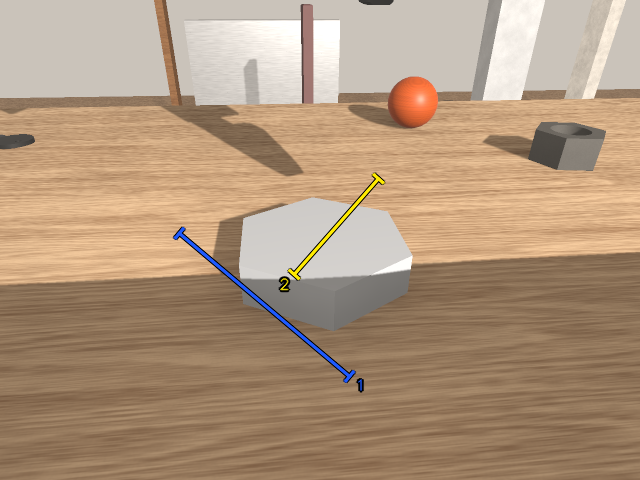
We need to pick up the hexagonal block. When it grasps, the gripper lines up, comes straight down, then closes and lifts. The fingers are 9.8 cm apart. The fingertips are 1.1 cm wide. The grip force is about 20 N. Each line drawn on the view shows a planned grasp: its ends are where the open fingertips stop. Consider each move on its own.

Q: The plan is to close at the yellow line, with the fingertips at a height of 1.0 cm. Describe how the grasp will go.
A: A finger hits the hexagonal block on the way in.

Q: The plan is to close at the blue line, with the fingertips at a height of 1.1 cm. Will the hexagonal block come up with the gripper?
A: No.
